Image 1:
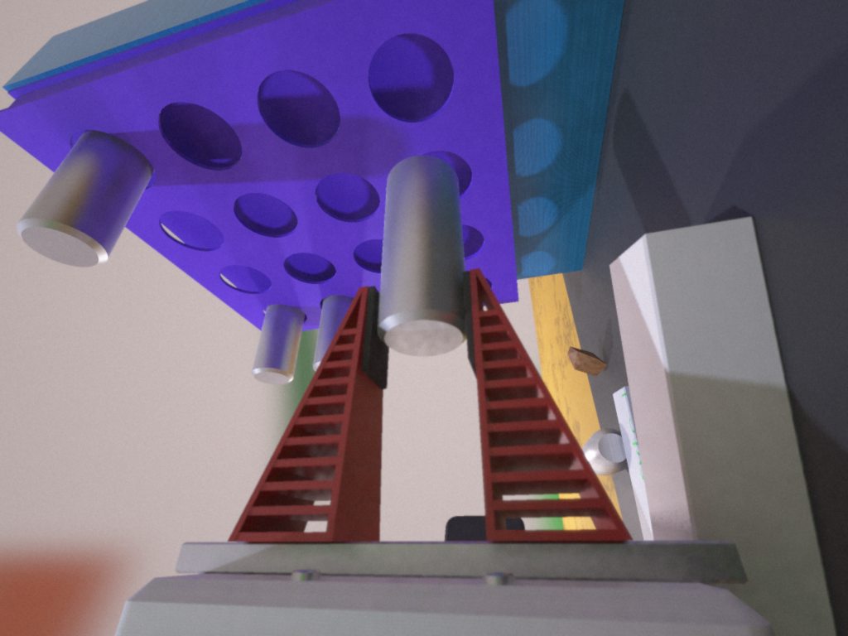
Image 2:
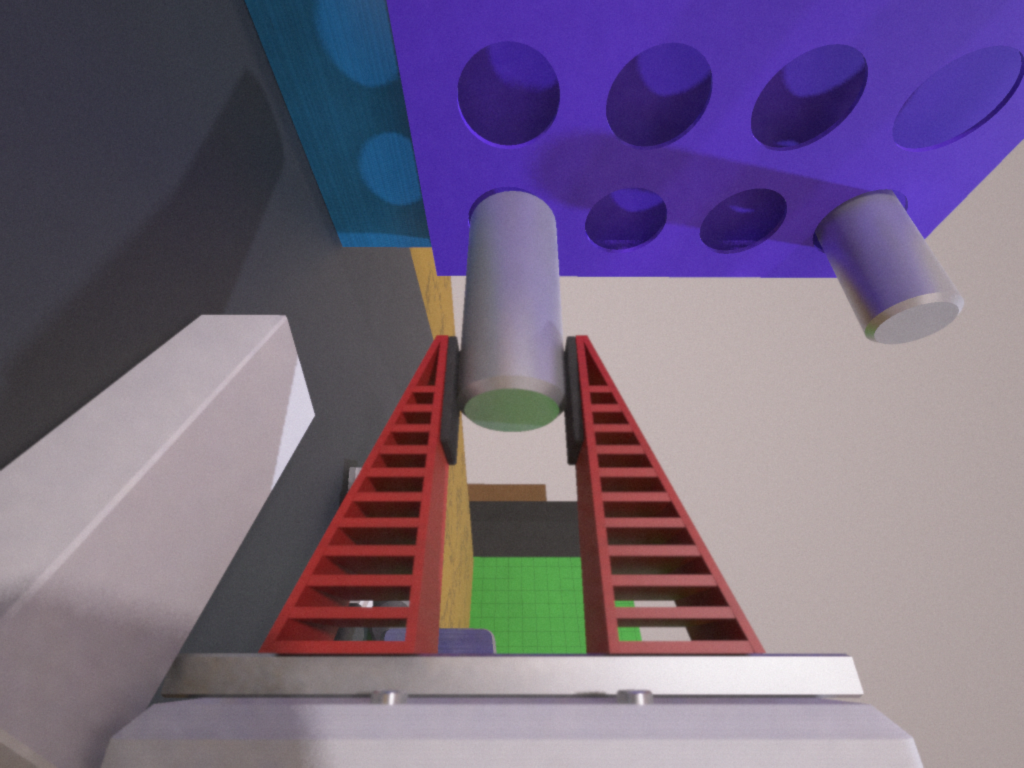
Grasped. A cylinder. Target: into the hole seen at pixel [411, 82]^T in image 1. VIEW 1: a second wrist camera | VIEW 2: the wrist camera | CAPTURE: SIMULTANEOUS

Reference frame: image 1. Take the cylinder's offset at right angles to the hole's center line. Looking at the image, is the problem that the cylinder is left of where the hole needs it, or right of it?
It's right of it.
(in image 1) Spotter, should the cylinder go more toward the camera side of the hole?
Yes
